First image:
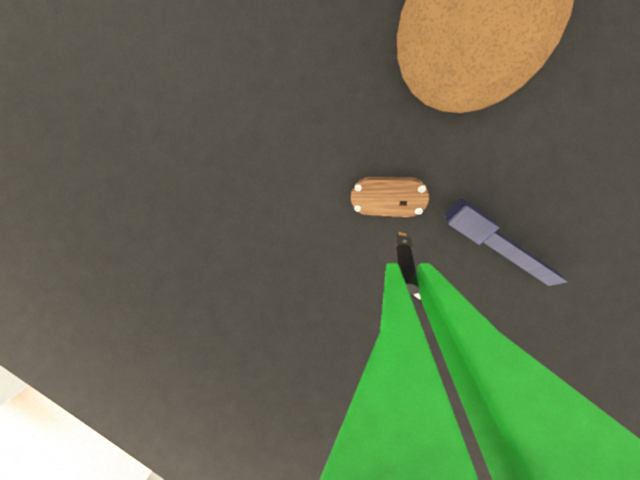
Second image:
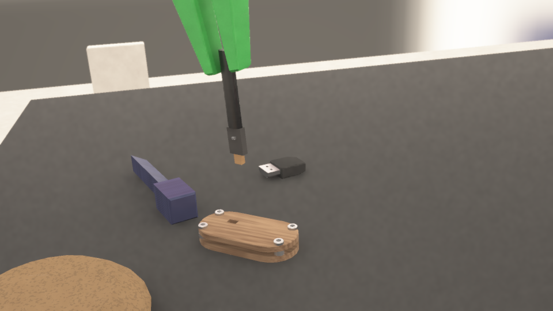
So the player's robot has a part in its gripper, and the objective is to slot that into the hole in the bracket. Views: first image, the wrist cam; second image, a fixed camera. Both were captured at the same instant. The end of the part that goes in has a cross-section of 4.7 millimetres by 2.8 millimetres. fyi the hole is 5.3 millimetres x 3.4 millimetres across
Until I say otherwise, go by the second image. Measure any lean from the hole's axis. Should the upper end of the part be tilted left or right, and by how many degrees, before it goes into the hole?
Right, 3 degrees
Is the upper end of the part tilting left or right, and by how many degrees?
Left, 3 degrees
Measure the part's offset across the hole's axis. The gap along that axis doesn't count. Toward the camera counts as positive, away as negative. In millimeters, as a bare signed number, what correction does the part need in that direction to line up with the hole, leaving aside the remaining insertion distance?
9
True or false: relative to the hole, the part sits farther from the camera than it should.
True
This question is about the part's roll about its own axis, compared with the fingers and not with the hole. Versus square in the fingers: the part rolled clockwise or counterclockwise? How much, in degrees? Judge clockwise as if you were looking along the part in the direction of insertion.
Unclear from this view: somewhere between 20° clockwise and 17° counterclockwise. I'd look again from closer, or from another side.
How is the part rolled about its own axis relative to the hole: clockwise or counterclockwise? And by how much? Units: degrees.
Hard to tell from this view: somewhere between 41° clockwise and 4° clockwise. I'd look again from closer, or from another side.
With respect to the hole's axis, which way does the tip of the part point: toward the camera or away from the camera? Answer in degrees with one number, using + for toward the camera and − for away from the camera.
-1
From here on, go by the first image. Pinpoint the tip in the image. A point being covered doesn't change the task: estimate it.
(402,234)
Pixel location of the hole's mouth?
(403,203)
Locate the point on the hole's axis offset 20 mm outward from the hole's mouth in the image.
(403,213)
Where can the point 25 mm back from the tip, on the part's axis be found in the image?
(404,252)
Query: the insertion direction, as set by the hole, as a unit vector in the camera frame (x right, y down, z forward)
[0.26, -0.45, 0.85]
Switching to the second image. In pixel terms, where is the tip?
(240,163)
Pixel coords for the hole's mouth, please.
(232,221)
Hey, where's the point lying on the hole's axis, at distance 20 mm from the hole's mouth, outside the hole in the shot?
(229,185)
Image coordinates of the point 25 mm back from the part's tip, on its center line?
(234,117)
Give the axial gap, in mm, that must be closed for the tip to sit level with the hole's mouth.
28 mm
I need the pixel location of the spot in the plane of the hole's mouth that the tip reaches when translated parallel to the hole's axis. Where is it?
(243,212)
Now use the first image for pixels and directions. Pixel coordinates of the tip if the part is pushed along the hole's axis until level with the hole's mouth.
(401,217)
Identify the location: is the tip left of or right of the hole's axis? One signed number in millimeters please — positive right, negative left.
-2
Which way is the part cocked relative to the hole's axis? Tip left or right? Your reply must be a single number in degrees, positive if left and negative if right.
2
